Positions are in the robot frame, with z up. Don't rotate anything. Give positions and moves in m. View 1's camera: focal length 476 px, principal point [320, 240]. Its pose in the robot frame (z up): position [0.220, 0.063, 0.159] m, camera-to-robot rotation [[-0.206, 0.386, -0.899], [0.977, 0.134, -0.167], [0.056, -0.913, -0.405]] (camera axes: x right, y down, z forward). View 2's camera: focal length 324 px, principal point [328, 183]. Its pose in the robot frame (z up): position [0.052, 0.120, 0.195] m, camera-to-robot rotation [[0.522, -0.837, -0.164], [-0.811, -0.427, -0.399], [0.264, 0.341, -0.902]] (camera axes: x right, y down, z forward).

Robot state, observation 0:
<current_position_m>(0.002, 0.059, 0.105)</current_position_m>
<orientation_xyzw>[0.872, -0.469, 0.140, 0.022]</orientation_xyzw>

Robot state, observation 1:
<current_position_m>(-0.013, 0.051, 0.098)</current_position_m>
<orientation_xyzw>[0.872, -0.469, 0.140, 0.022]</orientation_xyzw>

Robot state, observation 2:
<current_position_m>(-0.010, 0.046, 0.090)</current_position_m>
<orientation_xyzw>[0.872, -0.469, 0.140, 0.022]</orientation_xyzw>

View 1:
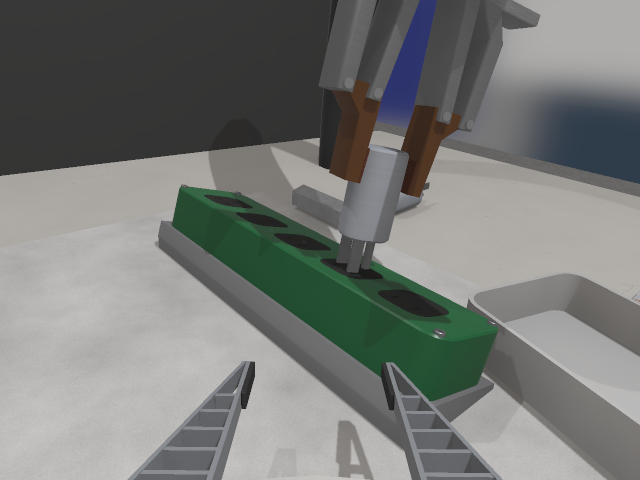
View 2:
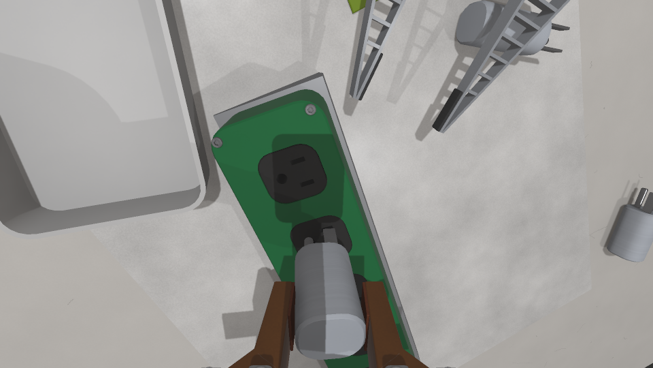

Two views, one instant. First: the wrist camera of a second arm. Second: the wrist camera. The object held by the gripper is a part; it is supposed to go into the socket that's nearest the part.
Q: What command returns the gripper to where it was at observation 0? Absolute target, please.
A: (0.002, 0.059, 0.105)
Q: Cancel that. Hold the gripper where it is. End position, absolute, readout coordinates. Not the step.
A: (-0.010, 0.046, 0.090)
